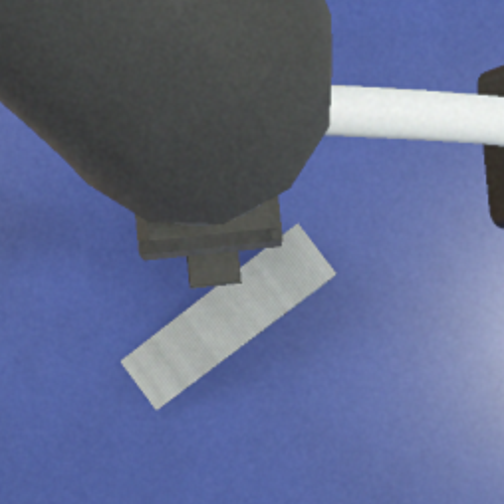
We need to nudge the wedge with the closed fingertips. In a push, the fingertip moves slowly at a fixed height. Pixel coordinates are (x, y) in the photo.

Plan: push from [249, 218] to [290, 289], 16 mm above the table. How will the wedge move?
It slides, and turns clockwise by about 30° (seen from above).
